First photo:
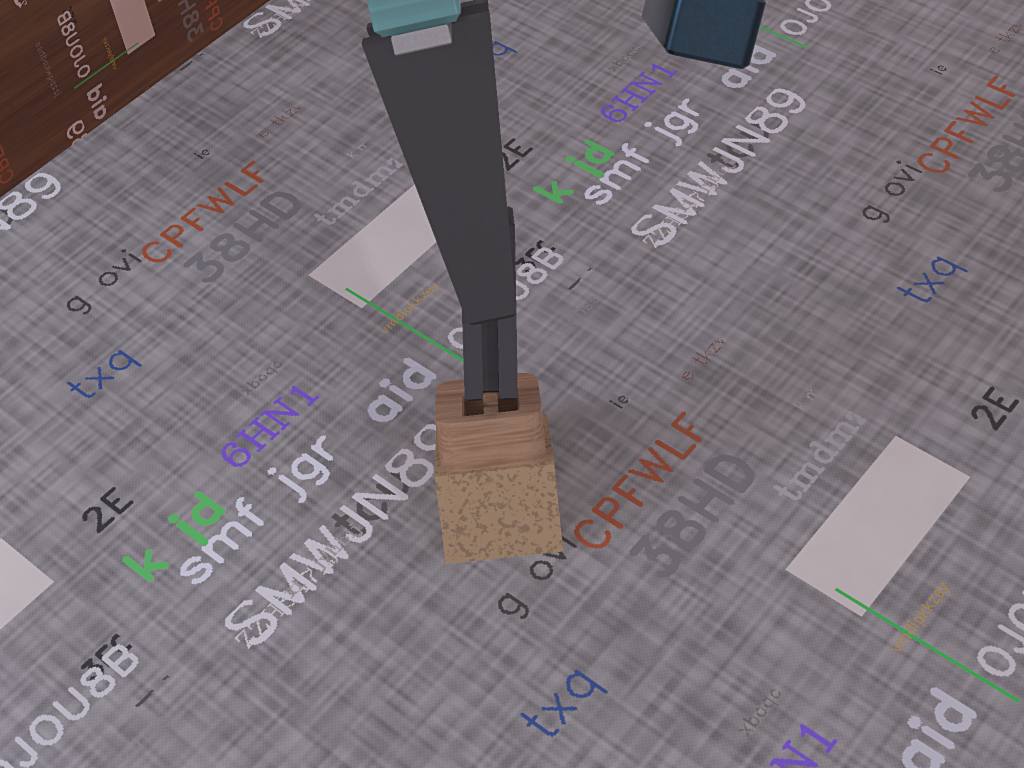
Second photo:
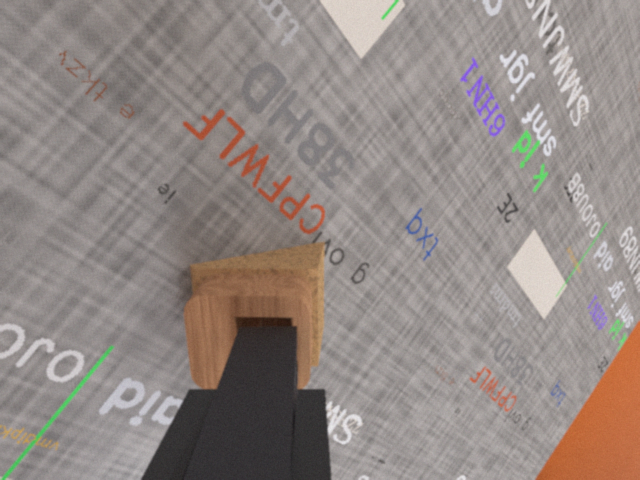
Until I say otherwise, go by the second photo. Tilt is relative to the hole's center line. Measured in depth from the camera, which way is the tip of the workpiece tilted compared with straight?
Away from the camera
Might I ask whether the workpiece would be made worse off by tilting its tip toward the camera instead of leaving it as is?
No
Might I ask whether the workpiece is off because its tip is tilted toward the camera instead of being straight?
No
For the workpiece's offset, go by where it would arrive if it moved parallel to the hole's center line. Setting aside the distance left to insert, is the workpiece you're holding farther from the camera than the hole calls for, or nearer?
Nearer
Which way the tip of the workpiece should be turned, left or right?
It should be turned to the right.
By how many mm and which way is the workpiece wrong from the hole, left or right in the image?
2.5 mm right
